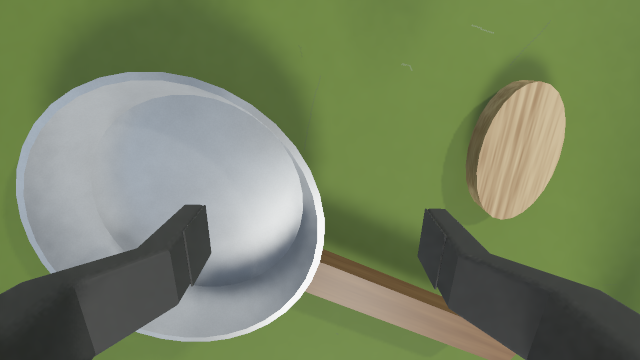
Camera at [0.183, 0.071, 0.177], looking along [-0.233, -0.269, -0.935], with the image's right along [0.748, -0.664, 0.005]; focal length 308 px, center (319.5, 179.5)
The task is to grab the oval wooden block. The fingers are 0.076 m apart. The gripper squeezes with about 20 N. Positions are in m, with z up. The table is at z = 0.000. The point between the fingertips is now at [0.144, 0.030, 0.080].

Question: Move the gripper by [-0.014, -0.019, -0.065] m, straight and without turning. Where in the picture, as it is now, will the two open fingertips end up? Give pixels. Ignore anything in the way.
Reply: [255, 209] and [385, 211]

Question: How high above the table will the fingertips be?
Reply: 0.015 m

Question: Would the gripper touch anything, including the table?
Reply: No.
